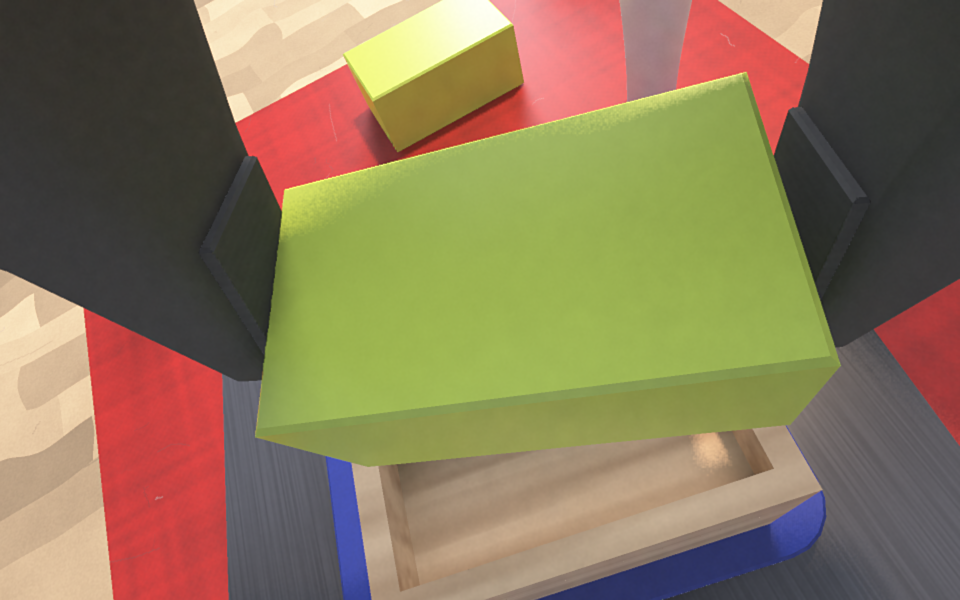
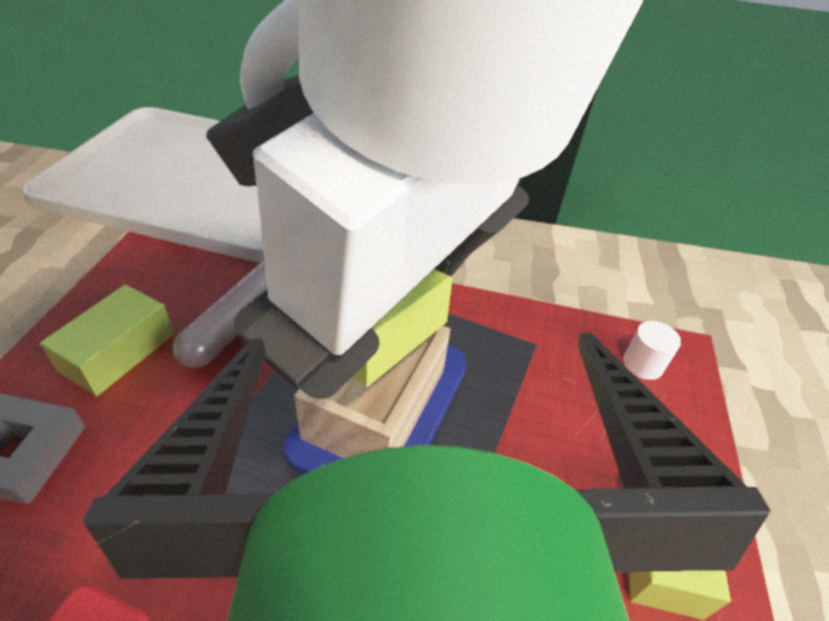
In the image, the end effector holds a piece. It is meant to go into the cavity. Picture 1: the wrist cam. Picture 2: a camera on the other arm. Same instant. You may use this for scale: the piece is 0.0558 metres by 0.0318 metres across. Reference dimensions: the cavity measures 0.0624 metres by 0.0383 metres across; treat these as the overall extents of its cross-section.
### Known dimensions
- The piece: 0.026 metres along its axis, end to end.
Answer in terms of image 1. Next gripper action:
Swing the piece's top 7 degrees to the right and 4 degrees further from the camera, pivoting on its leading end. Roll it 14 degrees anticlockwise, as seen from its top. Shift the piece 5 mm to the left and 4 mm nearer to the camera. Then push it straight in.
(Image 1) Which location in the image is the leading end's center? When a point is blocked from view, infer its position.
[547, 336]
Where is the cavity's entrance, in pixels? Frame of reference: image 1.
[545, 419]
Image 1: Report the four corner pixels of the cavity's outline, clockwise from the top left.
[363, 380], [667, 273], [774, 468], [400, 591]
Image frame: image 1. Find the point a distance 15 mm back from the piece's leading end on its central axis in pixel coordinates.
[522, 296]
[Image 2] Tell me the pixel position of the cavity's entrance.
[377, 359]
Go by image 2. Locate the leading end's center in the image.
[381, 337]
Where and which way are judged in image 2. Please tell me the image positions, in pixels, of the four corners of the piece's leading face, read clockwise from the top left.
[313, 352], [394, 297], [444, 323], [366, 386]
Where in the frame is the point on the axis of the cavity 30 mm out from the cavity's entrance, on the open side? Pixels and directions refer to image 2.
[379, 317]
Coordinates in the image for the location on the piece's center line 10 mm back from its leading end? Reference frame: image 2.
[382, 319]
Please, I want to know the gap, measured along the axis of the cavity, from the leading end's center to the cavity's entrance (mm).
23
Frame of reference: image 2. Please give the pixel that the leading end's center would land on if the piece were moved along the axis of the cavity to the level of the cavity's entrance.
[380, 369]
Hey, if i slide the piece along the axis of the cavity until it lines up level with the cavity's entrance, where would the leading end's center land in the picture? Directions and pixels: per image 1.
[562, 391]
